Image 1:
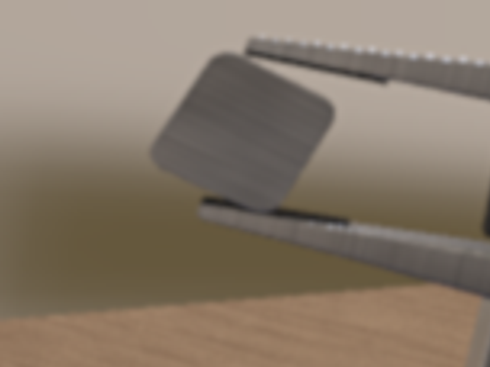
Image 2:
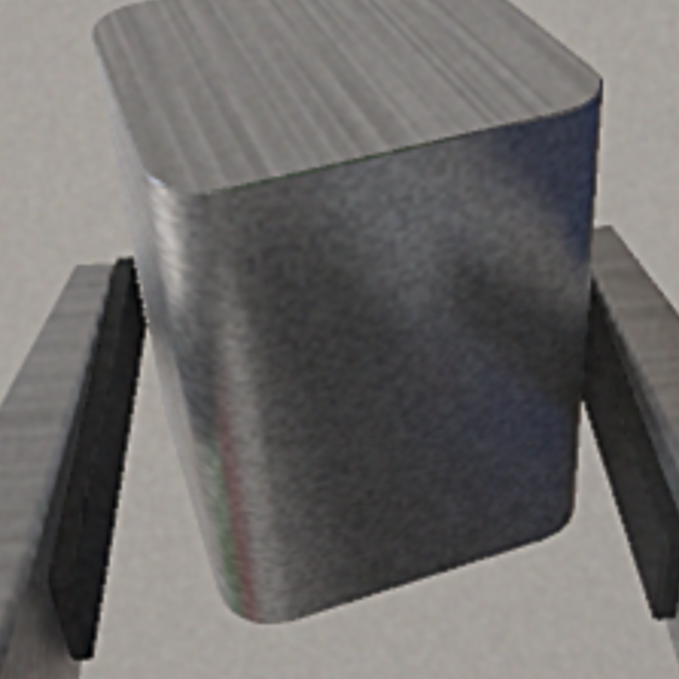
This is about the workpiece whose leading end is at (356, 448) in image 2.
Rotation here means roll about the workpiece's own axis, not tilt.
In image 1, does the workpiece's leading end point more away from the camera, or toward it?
toward
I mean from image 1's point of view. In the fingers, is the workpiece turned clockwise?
yes
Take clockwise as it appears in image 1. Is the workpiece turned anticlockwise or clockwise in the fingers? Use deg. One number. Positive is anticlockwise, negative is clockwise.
-16
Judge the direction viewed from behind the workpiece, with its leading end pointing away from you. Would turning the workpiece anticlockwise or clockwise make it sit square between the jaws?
clockwise
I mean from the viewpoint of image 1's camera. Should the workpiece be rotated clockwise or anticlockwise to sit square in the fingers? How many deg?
anticlockwise, 16 degrees
